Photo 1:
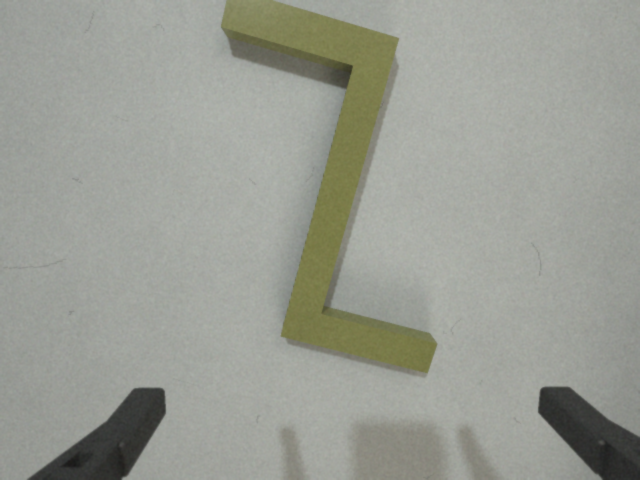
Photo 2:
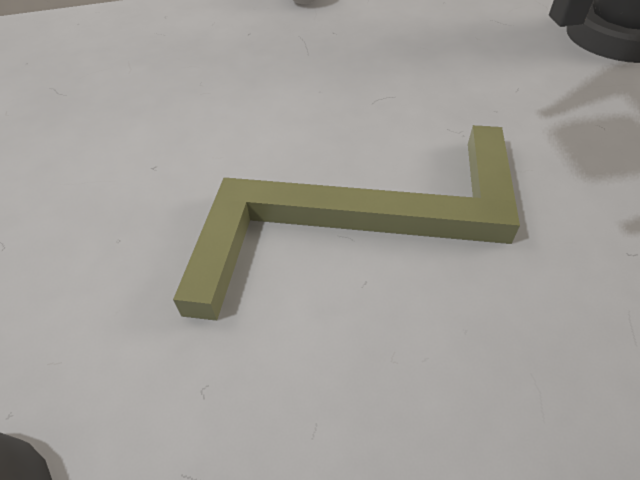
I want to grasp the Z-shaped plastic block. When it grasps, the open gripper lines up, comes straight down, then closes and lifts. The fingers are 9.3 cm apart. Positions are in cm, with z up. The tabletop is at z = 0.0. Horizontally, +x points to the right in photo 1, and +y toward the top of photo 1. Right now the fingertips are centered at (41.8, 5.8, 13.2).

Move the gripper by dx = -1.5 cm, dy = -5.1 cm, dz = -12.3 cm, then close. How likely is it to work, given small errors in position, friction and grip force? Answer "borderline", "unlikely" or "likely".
unlikely

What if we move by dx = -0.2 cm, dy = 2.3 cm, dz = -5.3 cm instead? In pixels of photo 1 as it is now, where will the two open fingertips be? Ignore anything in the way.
(208, 264) and (459, 264)

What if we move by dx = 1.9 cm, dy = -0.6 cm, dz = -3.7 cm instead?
(263, 355) and (532, 354)

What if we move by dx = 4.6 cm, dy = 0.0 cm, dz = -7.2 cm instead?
(335, 305) and (551, 305)
